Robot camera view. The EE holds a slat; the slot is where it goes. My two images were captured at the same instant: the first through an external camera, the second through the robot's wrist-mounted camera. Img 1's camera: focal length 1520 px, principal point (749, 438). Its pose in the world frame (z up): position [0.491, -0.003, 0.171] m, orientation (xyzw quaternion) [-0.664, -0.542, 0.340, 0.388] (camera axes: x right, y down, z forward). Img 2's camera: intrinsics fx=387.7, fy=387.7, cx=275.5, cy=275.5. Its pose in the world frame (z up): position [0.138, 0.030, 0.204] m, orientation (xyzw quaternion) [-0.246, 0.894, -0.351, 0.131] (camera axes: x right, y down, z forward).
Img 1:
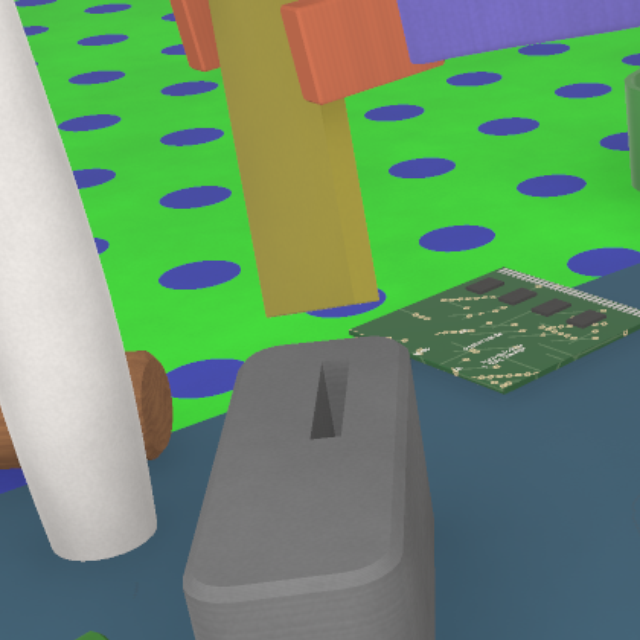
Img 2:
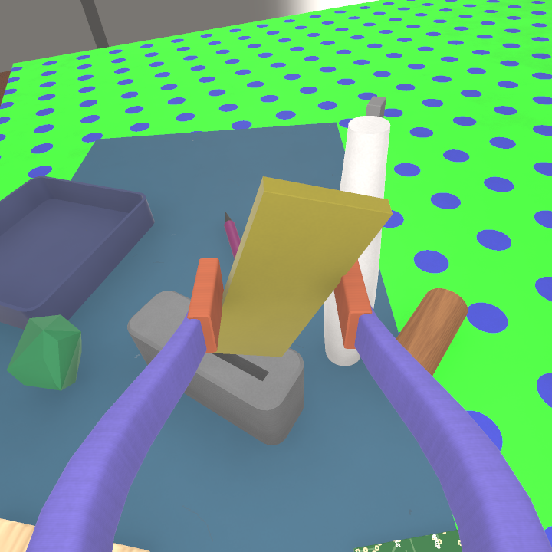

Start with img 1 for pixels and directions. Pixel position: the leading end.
(320, 309)
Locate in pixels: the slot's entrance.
(331, 397)
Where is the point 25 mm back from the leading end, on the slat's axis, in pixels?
(297, 179)
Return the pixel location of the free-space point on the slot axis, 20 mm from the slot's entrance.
(313, 301)
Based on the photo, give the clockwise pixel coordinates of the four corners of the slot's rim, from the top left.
(321, 361), (350, 358), (341, 436), (309, 439)
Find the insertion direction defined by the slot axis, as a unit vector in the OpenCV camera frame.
[0.03, 0.88, 0.47]
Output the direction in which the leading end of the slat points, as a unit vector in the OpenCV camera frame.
[0.14, 0.98, 0.12]
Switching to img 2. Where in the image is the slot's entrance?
(235, 360)
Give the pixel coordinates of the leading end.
(244, 349)
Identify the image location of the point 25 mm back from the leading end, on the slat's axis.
(258, 324)
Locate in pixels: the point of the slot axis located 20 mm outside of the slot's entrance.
(229, 336)
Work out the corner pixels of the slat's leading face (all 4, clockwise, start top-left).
(206, 341), (281, 346), (281, 357), (205, 352)
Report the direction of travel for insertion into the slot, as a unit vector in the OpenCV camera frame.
[0.06, 0.69, 0.72]
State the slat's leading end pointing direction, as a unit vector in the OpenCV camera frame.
[-0.28, 0.54, 0.79]
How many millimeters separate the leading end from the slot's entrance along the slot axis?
15 mm
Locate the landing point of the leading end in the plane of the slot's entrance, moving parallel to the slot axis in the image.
(248, 367)
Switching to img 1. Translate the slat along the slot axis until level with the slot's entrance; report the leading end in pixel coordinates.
(333, 380)
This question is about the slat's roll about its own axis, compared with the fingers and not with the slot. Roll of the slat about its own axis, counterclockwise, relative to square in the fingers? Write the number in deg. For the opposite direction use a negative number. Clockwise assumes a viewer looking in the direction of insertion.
2
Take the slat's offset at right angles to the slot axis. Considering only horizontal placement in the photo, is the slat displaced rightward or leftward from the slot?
It's displaced rightward.
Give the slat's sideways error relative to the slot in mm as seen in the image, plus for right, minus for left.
+1 mm
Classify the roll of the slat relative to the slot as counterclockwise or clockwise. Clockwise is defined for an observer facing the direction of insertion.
Counterclockwise
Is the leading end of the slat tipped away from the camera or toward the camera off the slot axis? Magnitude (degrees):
22° toward
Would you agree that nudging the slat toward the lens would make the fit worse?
No
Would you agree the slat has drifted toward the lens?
No
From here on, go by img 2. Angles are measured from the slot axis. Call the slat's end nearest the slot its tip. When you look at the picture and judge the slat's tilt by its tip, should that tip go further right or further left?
The tip should go further right.
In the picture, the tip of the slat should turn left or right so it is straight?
right
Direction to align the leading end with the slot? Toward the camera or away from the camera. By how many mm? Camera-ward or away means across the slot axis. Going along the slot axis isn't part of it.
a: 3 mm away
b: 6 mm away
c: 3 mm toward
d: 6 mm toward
b
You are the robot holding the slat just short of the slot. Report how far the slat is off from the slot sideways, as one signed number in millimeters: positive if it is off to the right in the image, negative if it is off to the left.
+5 mm
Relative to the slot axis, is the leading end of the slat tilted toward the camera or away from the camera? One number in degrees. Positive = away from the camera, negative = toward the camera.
14
